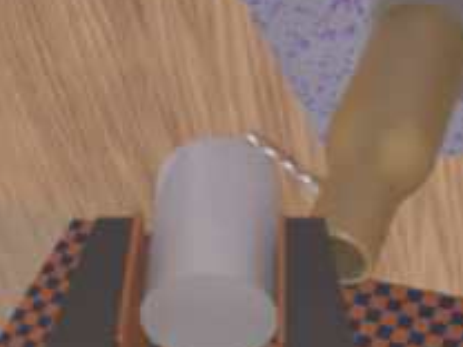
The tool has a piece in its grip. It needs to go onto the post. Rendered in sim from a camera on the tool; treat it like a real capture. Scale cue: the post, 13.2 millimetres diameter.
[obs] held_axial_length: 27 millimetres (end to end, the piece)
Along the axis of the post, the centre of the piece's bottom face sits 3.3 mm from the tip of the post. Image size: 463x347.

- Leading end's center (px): (218, 183)
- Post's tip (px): (334, 258)
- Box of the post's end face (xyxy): [295, 230, 373, 284]
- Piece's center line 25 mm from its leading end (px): (209, 310)
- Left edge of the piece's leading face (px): (160, 168)
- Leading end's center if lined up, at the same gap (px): (327, 274)
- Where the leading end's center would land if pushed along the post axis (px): (227, 167)
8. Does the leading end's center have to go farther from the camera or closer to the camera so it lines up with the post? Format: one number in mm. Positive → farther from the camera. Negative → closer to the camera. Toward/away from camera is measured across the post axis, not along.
9.1
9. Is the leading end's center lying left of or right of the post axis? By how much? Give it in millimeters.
Left, 21.2 mm
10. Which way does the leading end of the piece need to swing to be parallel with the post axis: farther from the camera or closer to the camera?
Closer
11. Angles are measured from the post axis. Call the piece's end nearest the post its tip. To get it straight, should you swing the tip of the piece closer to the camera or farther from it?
closer
